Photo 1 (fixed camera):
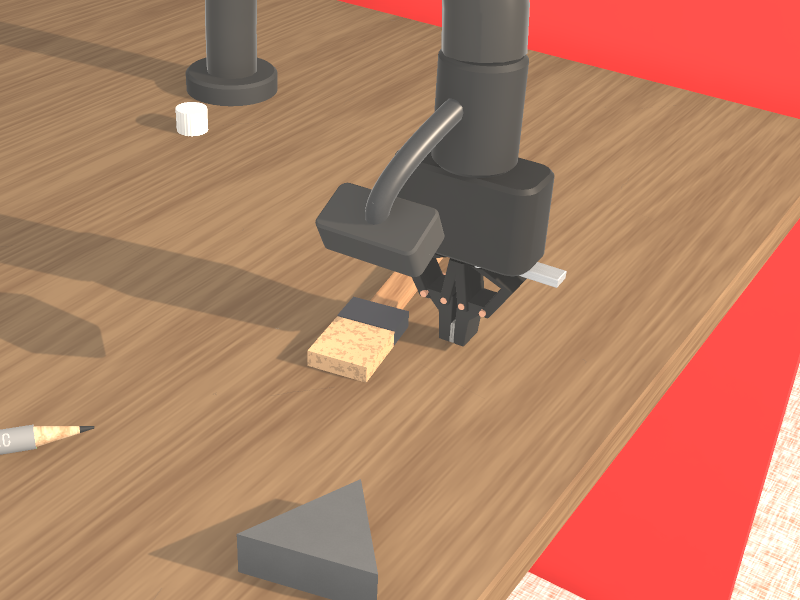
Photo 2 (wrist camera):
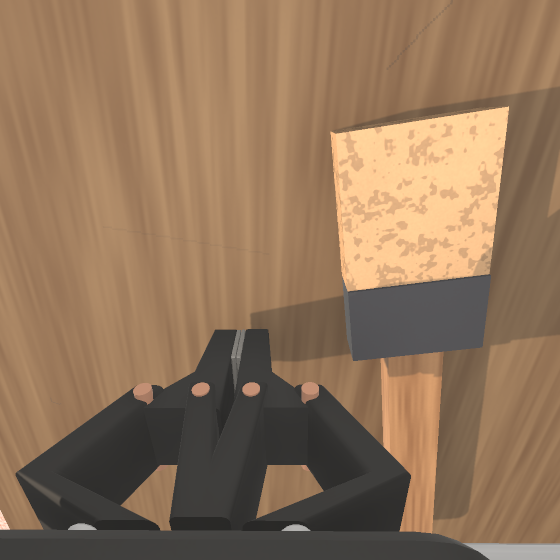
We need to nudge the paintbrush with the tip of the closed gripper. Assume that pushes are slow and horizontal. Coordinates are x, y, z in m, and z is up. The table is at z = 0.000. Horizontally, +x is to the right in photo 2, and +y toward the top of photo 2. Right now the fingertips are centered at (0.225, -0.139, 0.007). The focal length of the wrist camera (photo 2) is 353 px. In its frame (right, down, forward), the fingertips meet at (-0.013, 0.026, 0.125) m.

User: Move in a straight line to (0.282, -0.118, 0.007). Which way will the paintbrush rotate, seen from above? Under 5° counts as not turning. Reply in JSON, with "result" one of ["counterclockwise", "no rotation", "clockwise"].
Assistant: {"result": "clockwise"}
